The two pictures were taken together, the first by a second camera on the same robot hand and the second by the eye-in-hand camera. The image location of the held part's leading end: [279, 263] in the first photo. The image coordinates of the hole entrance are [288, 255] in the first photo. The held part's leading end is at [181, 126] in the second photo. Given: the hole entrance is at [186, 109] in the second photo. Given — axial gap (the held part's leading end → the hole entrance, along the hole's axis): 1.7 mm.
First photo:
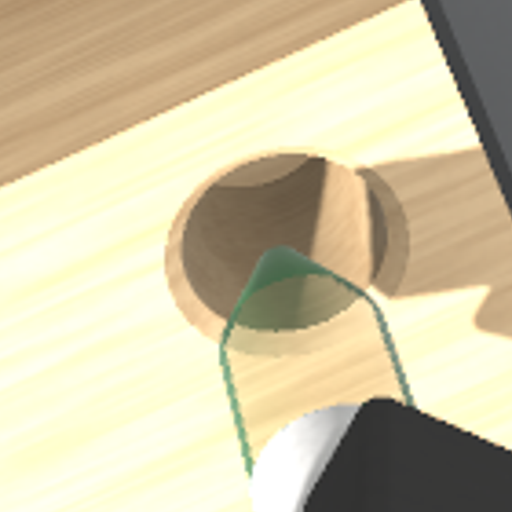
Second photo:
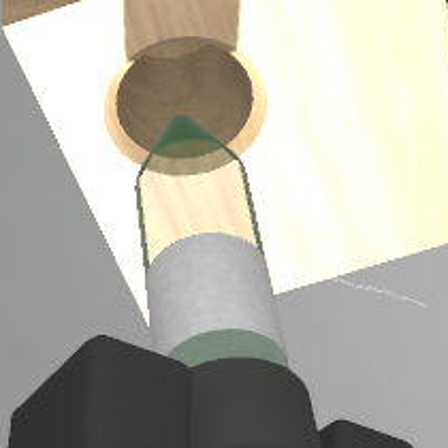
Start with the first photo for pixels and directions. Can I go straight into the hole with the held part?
Yes. It's lined up and straight, so guide it straight in.
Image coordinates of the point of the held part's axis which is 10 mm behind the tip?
[305, 349]
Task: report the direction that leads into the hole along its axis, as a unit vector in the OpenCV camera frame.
[-0.24, -0.66, 0.71]
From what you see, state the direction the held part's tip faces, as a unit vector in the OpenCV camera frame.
[-0.24, -0.66, 0.71]
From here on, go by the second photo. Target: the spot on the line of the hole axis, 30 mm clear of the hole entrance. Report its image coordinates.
[221, 313]
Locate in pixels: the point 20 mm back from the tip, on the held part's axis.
[203, 256]
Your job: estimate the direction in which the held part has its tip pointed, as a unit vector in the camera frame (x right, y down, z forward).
[-0.13, -0.73, 0.67]
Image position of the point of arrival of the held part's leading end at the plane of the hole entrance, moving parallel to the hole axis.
[180, 116]
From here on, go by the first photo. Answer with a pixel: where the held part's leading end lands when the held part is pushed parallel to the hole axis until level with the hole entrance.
[275, 249]
